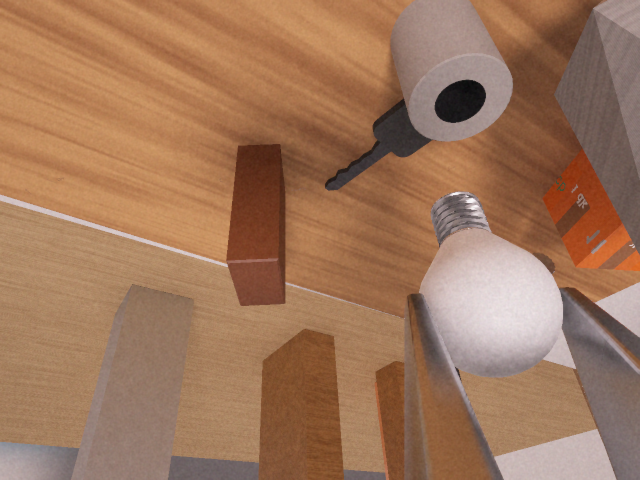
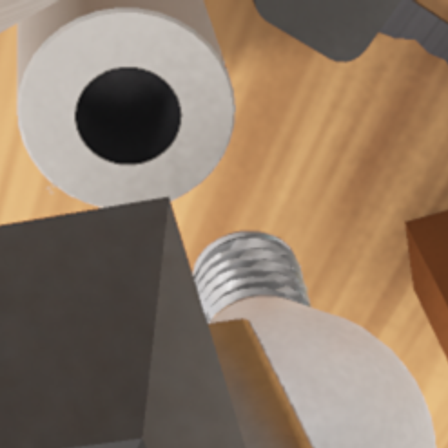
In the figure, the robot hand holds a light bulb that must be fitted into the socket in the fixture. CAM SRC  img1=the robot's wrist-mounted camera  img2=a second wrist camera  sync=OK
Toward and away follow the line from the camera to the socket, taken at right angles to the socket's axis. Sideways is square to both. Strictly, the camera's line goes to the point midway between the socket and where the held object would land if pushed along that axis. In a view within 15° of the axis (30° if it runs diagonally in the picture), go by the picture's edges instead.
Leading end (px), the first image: (454, 207)
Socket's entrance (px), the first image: (460, 102)
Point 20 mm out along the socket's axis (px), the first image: (480, 152)
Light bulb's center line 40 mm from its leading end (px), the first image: (505, 366)
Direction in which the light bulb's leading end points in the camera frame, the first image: [-0.04, -0.76, 0.65]
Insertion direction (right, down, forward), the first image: [-0.05, -0.79, 0.61]
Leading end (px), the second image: (245, 272)
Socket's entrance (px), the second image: (128, 117)
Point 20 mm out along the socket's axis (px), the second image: (143, 202)
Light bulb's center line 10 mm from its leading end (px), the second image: (257, 331)
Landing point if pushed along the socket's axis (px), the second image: (208, 142)
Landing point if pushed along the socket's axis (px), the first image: (430, 129)
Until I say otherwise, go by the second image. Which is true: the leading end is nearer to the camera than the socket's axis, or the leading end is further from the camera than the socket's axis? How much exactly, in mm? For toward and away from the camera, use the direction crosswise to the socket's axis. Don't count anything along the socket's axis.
Further, 5.7 mm
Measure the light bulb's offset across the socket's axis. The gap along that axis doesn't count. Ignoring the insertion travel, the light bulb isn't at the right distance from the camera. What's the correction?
Bring it closer to the camera.
